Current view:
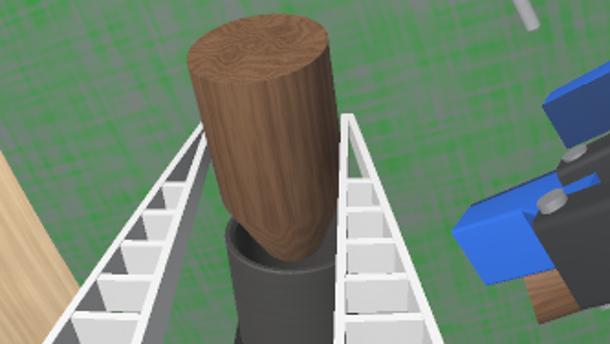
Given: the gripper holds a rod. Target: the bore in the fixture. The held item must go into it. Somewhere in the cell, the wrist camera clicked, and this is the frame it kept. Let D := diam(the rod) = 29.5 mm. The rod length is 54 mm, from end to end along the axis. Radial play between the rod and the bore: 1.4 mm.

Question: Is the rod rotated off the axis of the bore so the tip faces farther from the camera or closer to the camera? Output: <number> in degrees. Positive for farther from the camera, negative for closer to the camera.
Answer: 6
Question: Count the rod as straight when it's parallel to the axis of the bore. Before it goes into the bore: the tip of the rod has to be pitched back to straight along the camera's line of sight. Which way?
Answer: Toward the lens
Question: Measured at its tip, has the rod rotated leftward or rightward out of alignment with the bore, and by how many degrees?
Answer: Rightward, 5°
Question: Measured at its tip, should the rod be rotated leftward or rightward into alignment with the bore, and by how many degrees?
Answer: Leftward, 5°
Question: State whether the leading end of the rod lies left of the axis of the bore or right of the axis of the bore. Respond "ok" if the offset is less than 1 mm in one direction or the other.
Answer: ok
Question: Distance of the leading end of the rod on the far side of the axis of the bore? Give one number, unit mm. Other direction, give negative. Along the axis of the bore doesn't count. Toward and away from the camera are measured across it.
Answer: -8.2
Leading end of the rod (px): (294, 239)
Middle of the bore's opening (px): (295, 227)
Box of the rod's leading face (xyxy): [264, 219, 324, 260]
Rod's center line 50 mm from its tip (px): (260, 64)
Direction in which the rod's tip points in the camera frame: [0.10, 0.82, 0.56]
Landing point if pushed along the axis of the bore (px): (295, 246)
